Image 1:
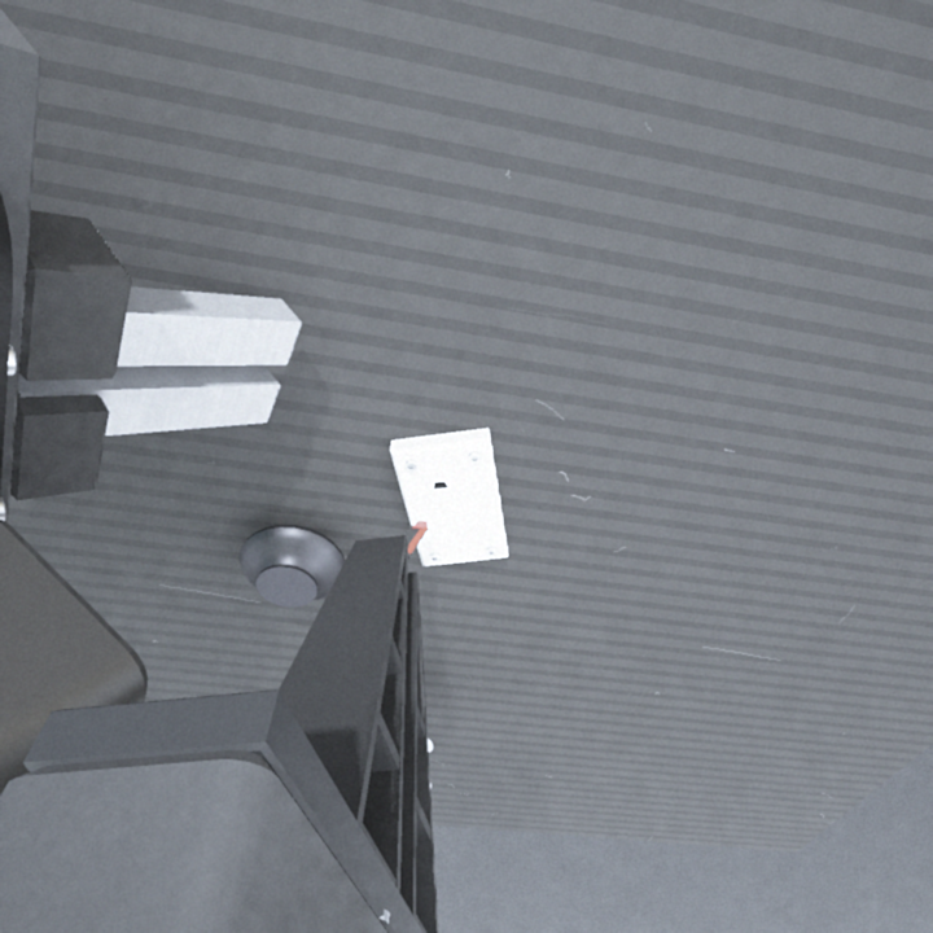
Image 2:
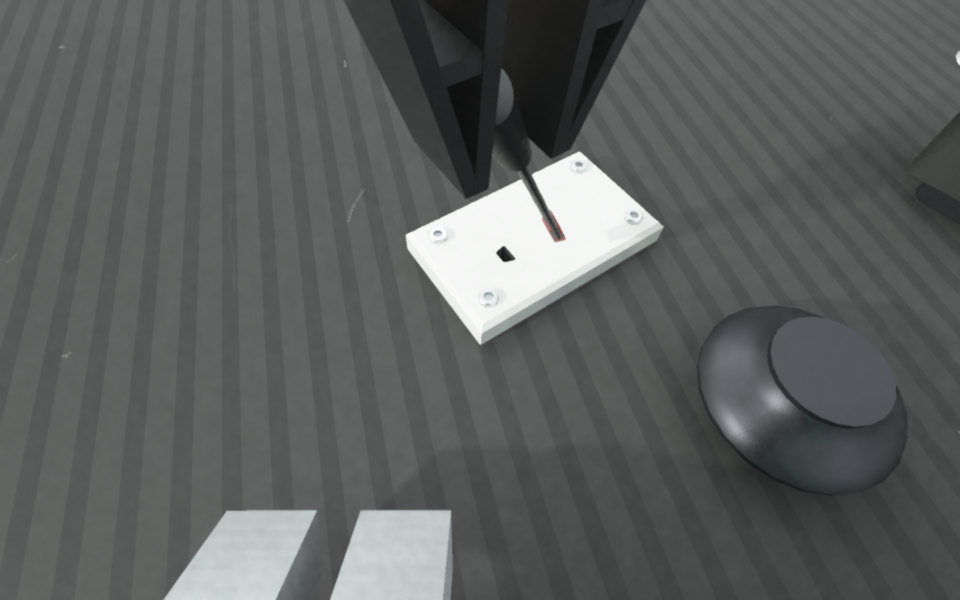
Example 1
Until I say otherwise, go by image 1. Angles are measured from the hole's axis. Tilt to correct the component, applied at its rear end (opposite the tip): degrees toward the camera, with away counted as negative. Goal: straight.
-26°
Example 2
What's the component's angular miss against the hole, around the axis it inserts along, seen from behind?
12 degrees clockwise
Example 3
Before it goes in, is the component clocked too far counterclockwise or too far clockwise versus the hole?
clockwise
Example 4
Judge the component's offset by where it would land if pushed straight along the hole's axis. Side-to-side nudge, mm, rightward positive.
5.1 mm
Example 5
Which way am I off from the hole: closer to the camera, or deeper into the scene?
Deeper into the scene.
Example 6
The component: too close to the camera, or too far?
Too far
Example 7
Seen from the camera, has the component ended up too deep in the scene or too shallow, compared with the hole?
Too deep
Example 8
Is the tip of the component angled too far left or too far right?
Too far right
